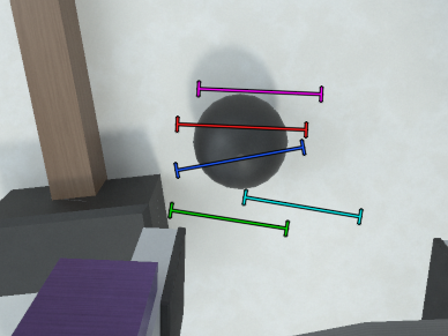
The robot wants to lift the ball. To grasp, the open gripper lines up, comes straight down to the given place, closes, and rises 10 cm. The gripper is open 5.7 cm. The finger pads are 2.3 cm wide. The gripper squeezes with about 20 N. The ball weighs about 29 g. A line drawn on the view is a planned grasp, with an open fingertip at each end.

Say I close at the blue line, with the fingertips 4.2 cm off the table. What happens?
It slips out of the fingers as they lift.
